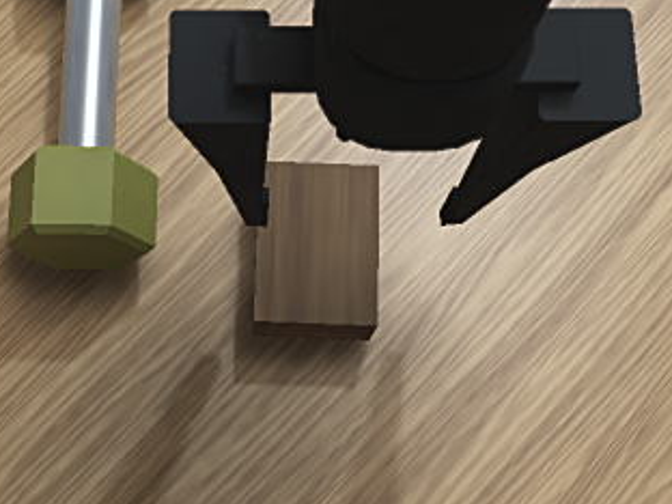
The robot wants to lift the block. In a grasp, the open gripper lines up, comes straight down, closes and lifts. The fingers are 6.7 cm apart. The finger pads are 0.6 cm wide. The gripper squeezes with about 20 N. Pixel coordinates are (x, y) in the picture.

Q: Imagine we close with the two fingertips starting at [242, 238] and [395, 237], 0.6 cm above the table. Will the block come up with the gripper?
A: Yes
